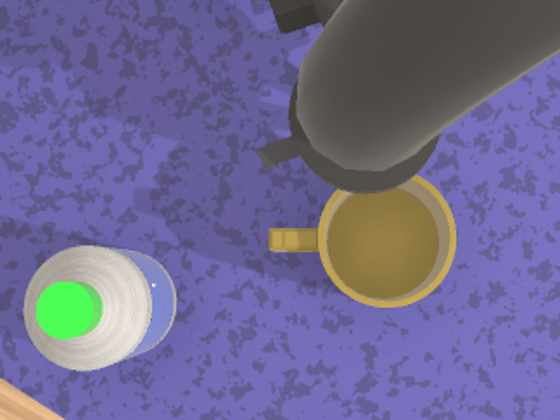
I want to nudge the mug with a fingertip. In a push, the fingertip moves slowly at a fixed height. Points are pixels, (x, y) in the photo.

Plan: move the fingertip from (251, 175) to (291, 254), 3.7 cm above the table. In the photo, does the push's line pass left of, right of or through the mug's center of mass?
Left of it

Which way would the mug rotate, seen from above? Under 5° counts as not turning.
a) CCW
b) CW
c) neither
a
